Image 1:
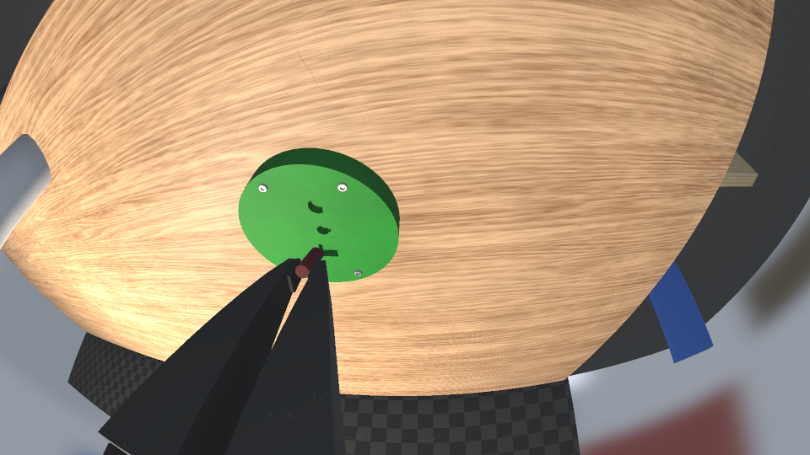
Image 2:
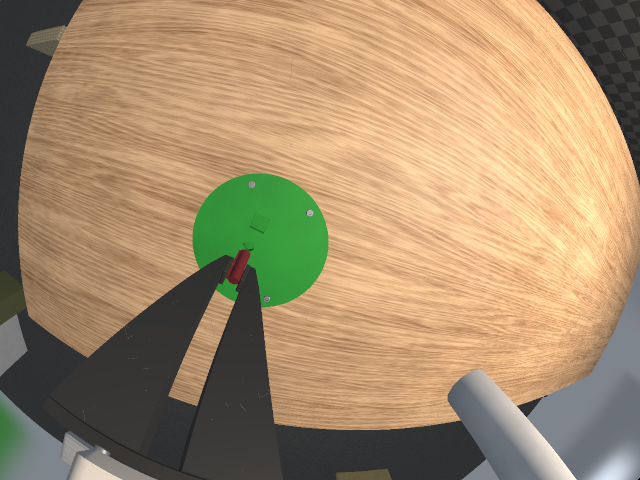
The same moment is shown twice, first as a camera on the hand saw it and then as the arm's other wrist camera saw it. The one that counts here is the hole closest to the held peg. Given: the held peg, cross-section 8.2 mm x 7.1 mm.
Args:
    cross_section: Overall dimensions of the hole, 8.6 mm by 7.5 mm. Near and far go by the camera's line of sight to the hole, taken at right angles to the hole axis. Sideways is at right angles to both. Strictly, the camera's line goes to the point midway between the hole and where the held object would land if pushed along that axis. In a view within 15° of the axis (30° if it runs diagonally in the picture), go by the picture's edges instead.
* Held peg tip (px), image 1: [316, 253]
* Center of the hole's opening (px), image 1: [322, 230]
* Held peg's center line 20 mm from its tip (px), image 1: [304, 268]
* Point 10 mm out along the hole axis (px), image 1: [319, 242]
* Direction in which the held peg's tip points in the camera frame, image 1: [0.03, -0.30, 0.95]
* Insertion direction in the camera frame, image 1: [0.03, -0.72, 0.70]
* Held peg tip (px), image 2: [245, 253]
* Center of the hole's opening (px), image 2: [249, 246]
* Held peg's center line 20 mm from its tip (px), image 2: [235, 275]
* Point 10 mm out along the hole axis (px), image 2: [247, 250]
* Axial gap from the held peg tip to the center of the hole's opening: 1.8 cm
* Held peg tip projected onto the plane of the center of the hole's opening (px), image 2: [249, 246]
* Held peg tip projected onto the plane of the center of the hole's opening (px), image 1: [322, 230]

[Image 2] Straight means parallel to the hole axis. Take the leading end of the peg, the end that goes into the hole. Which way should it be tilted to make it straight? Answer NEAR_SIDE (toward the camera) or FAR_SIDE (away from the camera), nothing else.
FAR_SIDE

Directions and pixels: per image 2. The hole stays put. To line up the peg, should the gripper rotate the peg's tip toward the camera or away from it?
Rotate the tip 28° away from the camera.

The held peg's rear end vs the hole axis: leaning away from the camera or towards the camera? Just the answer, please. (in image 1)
Towards
